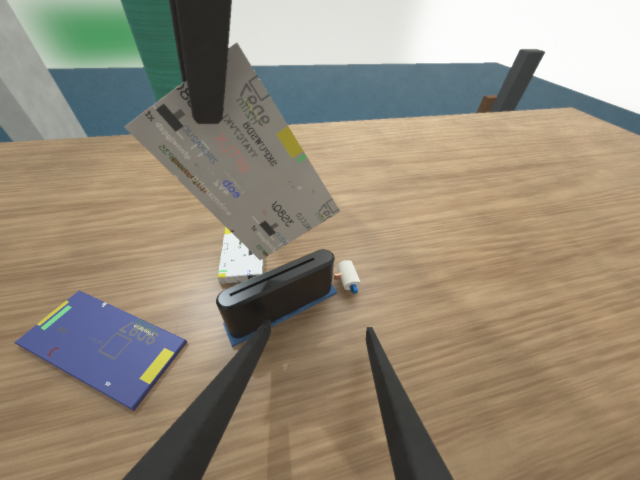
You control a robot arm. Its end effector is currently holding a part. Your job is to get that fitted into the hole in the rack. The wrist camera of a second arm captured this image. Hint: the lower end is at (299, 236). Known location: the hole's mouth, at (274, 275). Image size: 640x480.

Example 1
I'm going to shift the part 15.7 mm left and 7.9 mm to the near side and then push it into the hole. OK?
Not yet. Tilt the part's top 30 degrees right and 8 degrees to the near side, pivoting on its lower end. Turn it 16 degrees counterclockwise, as seen from its top. Then make that move, and push it straight in.
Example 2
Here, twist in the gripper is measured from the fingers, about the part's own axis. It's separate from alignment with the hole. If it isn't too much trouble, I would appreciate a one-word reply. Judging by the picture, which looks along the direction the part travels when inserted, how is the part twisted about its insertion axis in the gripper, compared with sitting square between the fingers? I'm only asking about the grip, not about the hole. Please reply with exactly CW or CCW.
CW
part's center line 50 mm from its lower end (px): (241, 164)
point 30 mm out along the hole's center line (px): (270, 240)
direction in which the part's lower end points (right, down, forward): [0.48, 0.65, 0.59]
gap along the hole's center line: 24.0 mm
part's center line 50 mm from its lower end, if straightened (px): (298, 154)
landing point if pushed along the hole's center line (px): (299, 263)
